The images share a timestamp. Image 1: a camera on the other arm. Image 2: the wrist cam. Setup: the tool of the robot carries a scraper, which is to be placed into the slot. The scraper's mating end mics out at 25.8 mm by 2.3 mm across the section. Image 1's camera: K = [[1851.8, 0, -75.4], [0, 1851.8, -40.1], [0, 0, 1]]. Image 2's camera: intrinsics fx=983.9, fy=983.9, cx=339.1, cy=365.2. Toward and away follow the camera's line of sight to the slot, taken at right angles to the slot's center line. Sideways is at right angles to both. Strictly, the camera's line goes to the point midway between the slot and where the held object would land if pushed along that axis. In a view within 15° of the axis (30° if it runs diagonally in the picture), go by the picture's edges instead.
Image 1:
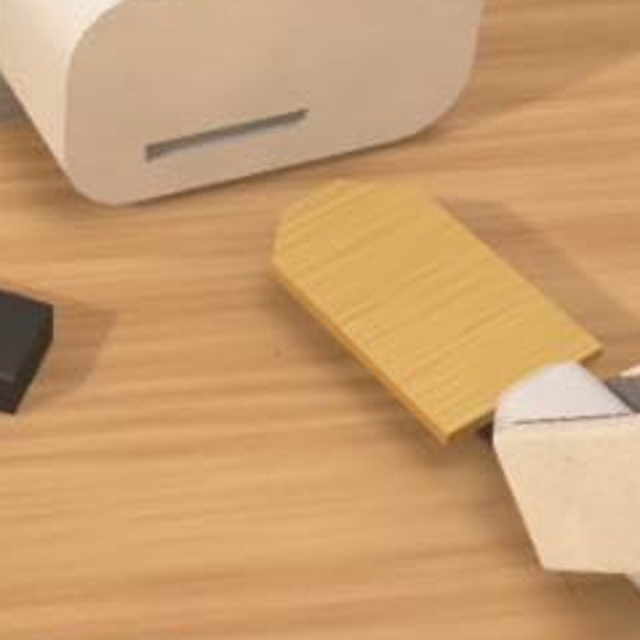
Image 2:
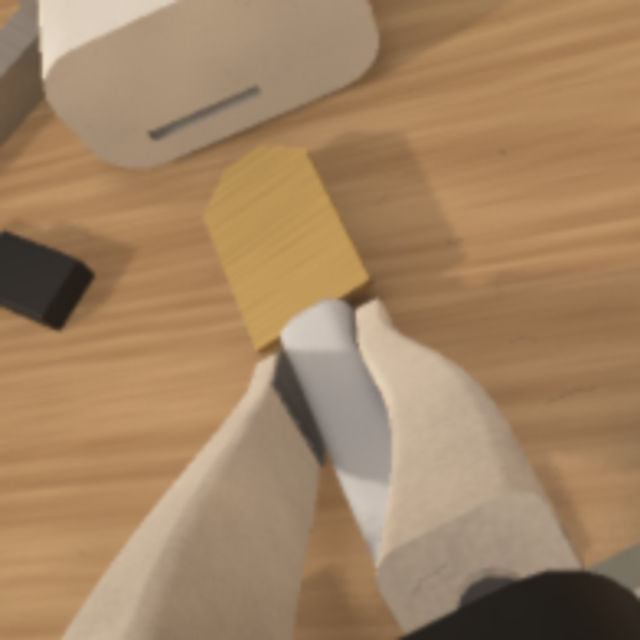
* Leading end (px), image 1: (309, 196)
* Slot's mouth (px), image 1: (227, 135)
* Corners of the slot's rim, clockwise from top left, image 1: (145, 145), (308, 108), (306, 125), (144, 163)
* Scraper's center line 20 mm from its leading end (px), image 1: (401, 281)
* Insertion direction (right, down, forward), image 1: [-0.32, -0.50, 0.80]
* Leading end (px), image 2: (244, 158)
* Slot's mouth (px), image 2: (204, 114)
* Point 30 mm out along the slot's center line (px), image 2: (223, 221)
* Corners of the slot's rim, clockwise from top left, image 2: (147, 133), (257, 85), (263, 95), (154, 142)
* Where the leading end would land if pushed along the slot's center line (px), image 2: (234, 109)
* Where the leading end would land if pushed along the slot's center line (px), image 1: (263, 138)

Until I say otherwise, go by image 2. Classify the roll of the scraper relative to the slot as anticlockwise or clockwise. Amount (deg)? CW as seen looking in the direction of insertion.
6° anticlockwise

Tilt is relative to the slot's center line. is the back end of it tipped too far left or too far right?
right

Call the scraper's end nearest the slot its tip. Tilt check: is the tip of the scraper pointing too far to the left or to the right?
left

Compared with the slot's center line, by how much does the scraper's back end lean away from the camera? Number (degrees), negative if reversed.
-2

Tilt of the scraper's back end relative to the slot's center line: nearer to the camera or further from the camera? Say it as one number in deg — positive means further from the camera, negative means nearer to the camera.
-2

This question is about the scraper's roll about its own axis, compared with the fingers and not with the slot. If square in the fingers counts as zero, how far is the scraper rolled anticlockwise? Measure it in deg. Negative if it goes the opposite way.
6

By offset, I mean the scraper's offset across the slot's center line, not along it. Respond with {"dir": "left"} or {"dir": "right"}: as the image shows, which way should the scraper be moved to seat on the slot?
{"dir": "left"}

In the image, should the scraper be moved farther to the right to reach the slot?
No

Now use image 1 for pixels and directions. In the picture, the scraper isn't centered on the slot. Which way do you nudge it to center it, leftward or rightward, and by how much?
Leftward, 3.9 mm
